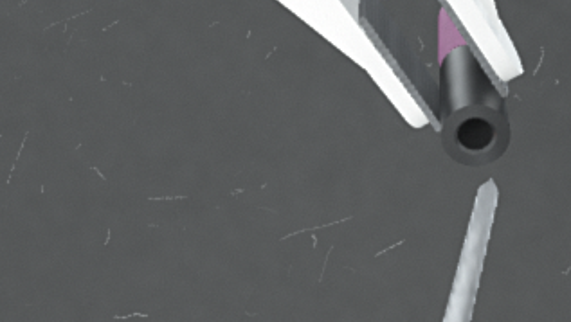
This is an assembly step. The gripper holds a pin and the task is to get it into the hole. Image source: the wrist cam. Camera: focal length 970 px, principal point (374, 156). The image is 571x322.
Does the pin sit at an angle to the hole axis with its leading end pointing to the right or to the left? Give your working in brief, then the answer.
Leading end at (491, 180)
30 mm back along its center line: (467, 276)
If it were straight, that would be at (504, 299)
The difference has a component of 34.0 px to the left
At about 7.92 px/mm, that's 34.0 / 7.92 = 4.3 mm
Its rear end leans asin(4.3 / 30) = 8° that way, so its leading end points to the right
Answer: right

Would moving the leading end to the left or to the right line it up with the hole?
left

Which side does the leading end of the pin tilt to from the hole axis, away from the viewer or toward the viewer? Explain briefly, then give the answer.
Leading end at (491, 180)
30 mm back along its center line: (467, 276)
If it were straight, that would be at (504, 299)
The difference has a component of 23.2 px toward the viewer
At about 6.38 px/mm, that's 23.2 / 6.38 = 3.6 mm
Its rear end leans asin(3.6 / 30) = 7° that way, so its leading end points away from the viewer
Answer: away

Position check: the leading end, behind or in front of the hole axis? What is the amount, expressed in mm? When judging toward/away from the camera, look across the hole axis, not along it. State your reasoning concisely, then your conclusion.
Leading end at (491, 180), hole at (475, 136)
Gap along the axis ≈ 1.2 mm
Pushed straight in, it lands at (490, 176)
Its miss has a component of 41.9 px away from the viewer
Scale that way ≈ 5.68 px/mm
Offset = 41.9 / 5.68 = 7.4 mm
Answer: behind, 7.4 mm

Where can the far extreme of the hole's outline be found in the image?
(477, 151)

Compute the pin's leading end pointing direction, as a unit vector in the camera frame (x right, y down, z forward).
[0.21, -0.38, 0.90]

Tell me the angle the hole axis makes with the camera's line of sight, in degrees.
28°

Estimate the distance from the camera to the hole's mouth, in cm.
14.8 cm
